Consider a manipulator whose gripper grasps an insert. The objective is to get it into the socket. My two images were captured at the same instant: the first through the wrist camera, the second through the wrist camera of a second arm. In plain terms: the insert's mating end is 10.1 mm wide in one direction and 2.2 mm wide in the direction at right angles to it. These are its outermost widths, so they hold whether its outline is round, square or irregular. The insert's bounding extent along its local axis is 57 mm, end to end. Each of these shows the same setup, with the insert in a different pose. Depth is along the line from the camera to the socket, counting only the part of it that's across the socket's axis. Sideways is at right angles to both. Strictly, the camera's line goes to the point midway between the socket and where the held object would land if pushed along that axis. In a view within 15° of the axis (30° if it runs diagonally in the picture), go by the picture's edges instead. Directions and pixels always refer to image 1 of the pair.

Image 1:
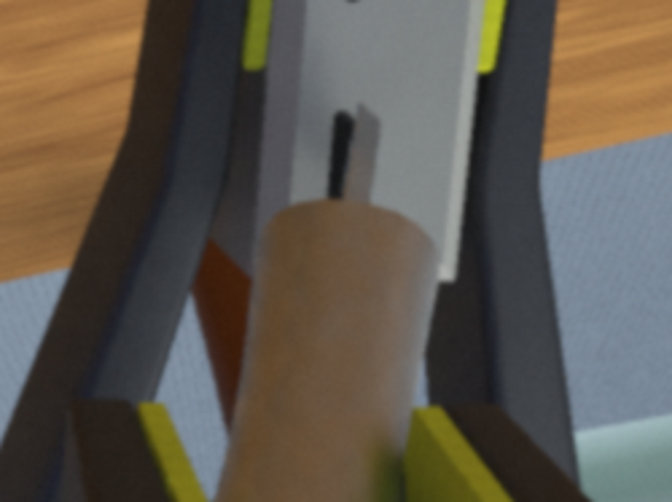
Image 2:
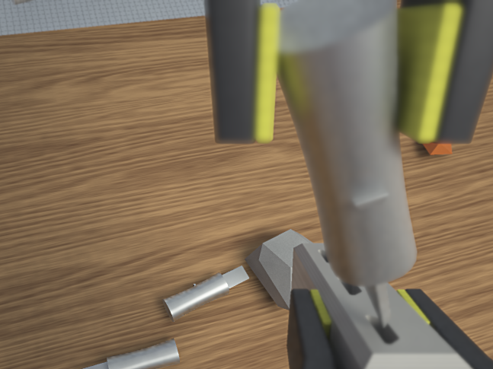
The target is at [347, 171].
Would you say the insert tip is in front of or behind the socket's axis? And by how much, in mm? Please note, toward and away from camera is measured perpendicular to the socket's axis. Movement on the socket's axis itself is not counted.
1 mm in front

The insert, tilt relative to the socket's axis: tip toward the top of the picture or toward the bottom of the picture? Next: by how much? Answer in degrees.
33.6° up

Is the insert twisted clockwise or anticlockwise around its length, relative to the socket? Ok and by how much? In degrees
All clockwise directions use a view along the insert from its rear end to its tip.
0.0°

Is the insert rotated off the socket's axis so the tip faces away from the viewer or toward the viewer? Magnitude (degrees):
5.9° away

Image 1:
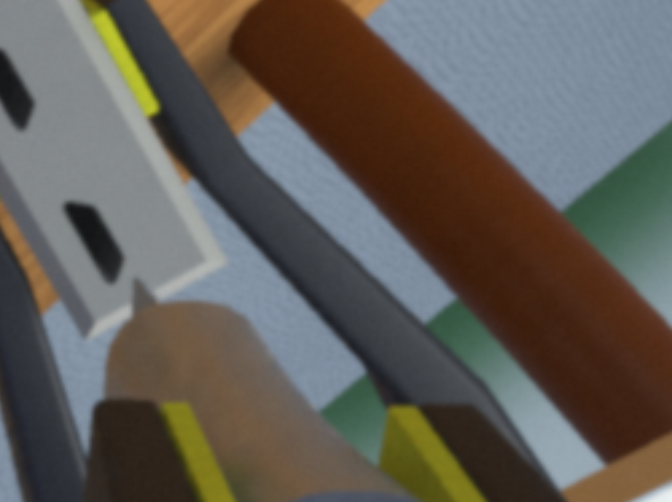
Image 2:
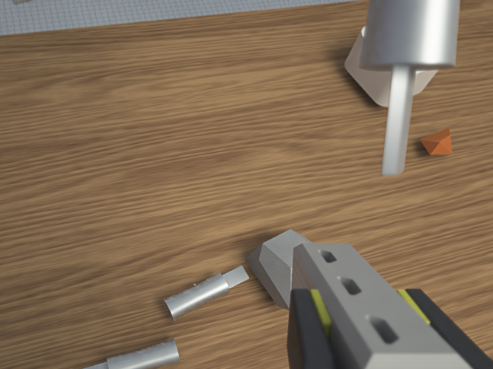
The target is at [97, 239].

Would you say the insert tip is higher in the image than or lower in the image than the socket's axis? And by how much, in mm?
1 mm lower

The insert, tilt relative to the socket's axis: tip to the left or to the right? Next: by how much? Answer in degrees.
0.4° left

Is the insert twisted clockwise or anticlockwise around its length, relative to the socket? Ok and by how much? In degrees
31.7° clockwise

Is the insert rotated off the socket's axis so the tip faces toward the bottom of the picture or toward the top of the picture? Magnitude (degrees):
0.5° down

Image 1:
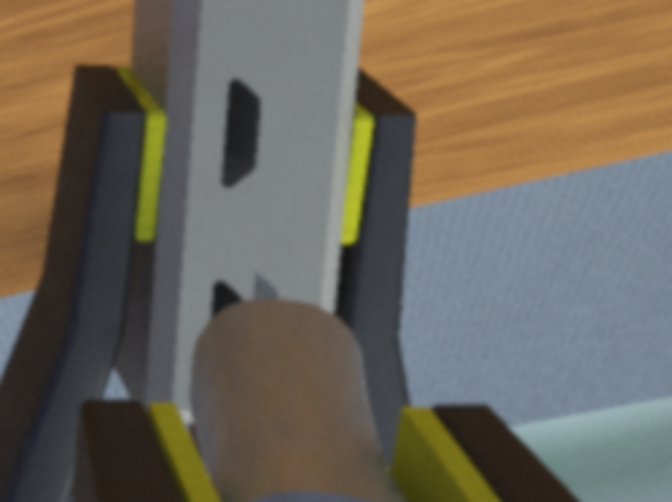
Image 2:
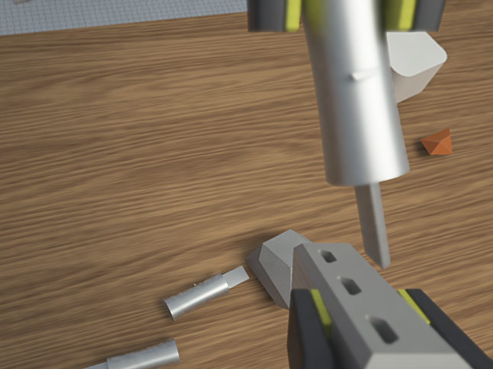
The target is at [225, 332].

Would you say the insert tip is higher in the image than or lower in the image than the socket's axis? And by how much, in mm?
5 mm higher

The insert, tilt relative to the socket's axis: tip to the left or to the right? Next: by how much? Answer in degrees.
13.5° right

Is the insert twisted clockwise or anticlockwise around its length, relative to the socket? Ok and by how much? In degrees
0.0°

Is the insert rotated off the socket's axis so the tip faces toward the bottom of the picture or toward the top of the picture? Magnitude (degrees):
0.9° down

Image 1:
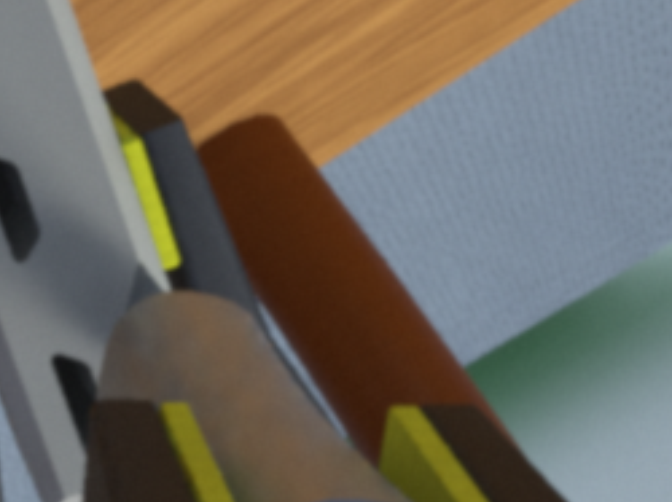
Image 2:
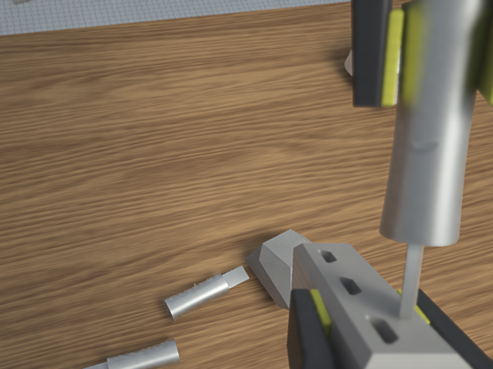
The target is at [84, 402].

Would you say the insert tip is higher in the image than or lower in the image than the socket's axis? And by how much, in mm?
9 mm higher

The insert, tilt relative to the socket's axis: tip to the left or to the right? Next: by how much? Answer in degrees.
0.3° right

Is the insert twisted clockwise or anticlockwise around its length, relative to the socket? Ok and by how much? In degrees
30.9° clockwise

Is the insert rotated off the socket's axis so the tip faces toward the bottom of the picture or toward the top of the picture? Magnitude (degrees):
3.2° up

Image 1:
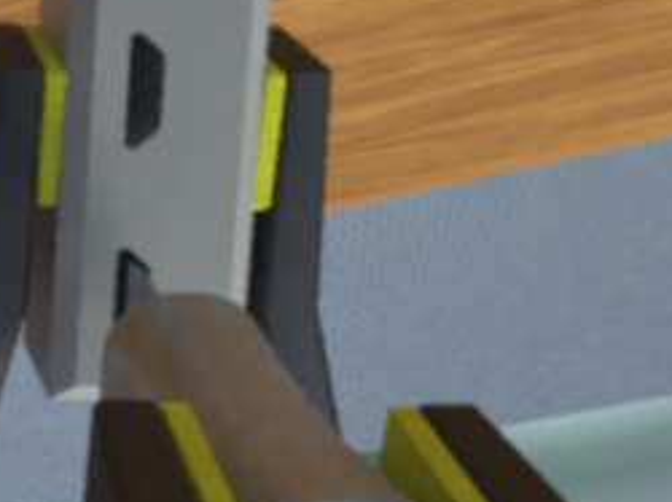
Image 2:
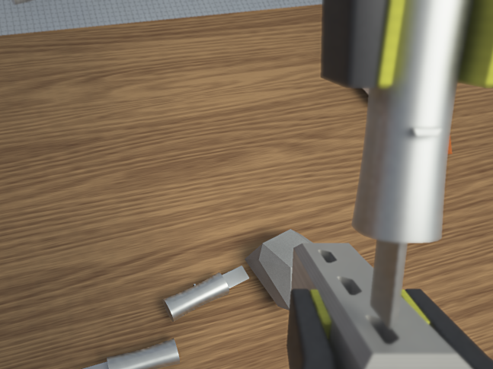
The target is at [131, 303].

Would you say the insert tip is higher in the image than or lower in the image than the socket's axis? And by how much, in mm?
0 mm

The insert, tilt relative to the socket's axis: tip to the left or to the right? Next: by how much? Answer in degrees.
0.0°

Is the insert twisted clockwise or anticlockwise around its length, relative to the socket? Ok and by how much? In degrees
0.0°

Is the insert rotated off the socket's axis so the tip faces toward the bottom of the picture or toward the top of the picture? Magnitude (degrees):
0.0°

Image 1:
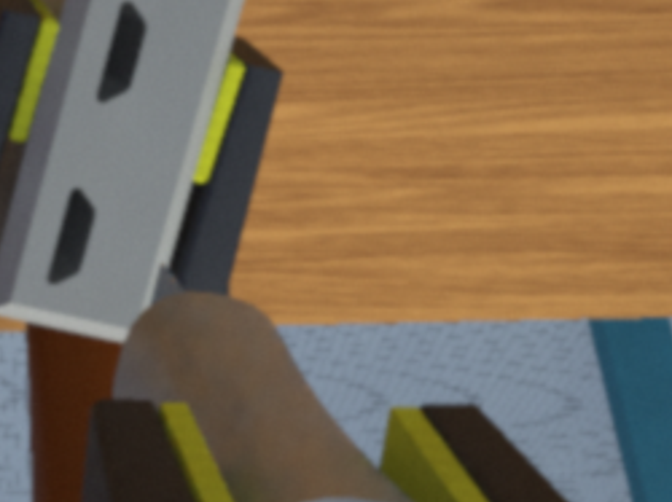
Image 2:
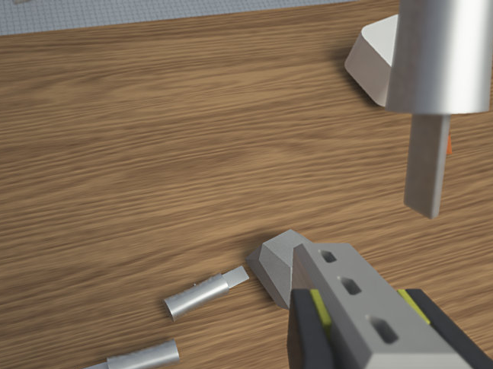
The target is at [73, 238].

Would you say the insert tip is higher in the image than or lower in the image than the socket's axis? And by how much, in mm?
2 mm lower

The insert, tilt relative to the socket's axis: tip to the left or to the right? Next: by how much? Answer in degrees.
2.7° right

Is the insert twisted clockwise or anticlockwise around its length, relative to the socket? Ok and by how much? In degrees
2.4° anticlockwise

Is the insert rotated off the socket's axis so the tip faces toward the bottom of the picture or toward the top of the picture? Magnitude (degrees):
2.0° up
